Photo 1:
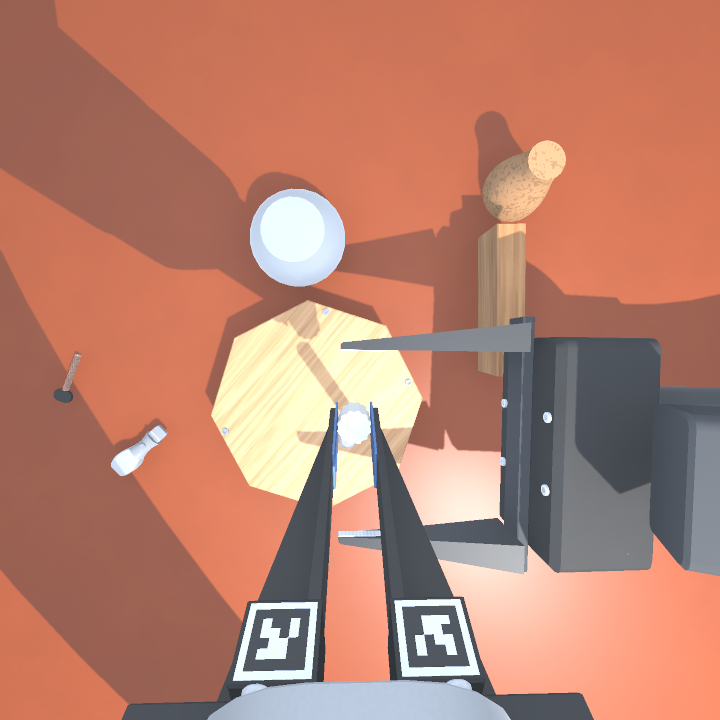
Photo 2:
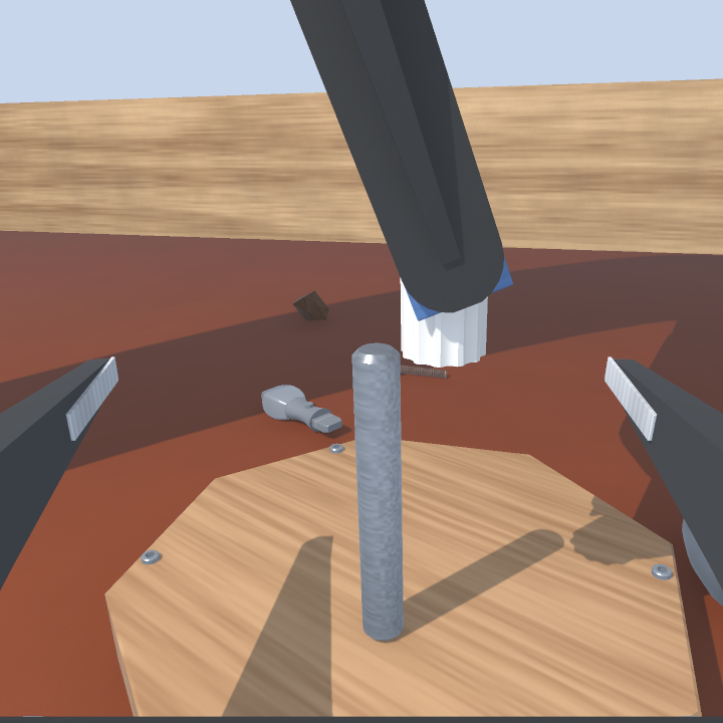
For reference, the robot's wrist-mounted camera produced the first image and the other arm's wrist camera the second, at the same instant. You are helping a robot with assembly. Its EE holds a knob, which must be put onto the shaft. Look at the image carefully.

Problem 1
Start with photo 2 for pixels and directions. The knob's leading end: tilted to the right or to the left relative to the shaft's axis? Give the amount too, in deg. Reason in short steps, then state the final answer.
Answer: Leading end at (443,351)
10 mm back along its center line: (443,297)
If it were straight, that would be at (443,297)
The difference has a component of 0.0 px to the left
At about 5.87 px/mm, that's 0.0 / 5.87 = 0.0 mm
Its rear end leans asin(0.0 / 10) = 0° that way
Answer: 0 deg
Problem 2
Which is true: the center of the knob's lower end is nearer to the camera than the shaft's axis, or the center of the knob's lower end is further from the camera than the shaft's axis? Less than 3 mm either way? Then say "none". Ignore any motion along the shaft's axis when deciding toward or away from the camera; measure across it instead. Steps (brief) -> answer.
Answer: Photo 2: leading end at (443,351), shaft at (375,348)
Photo 1: leading end at (354,416), shaft at (347,440)
Let g be the gap along the axis, d the offset away from photo 2's camera, and s the offset to the right in photo 2
s ≈ 12.0 mm
In photo 2 it looks -0.8 mm out along the axis: 0.94 g + 0.35 d - 0.02 s = -0.8
In photo 1 it looks 2.5 mm across the axis (right is positive): -1.0 d + 0.02 s = 2.5
Solving: g = 0.2 mm, d = -2.3 mm
Answer: none
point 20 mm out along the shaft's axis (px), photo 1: (347,453)
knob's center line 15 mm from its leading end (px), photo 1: (354,424)
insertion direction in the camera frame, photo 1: [-0.02, -0.07, 1.00]
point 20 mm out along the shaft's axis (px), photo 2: (372,238)
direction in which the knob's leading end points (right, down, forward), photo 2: [0.03, 0.93, 0.36]
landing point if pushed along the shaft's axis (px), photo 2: (443,352)
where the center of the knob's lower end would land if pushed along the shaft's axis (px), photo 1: (354,416)
